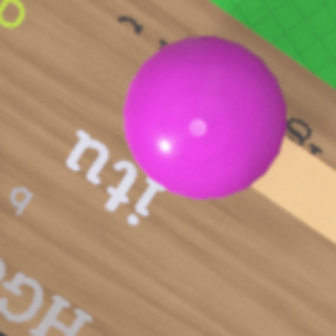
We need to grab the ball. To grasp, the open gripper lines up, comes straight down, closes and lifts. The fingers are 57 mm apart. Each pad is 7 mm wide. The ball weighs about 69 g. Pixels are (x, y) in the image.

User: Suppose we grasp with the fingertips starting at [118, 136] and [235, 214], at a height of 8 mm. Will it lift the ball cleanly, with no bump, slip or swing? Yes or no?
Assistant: No
